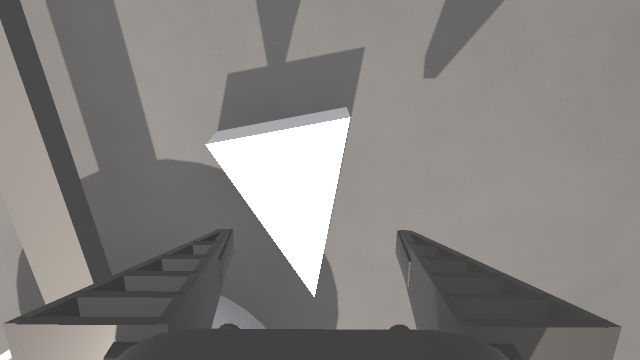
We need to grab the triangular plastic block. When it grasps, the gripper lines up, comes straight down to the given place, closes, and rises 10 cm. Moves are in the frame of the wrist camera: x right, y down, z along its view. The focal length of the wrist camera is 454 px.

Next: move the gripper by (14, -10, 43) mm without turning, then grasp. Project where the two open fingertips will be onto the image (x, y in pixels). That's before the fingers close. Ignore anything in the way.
(282, 206) and (411, 207)

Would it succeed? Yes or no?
No

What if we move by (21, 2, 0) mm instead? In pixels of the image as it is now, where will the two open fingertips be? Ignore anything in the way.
(290, 246) and (453, 247)

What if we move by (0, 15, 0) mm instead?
(233, 281) and (396, 282)

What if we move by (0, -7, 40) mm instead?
(250, 212) and (381, 213)
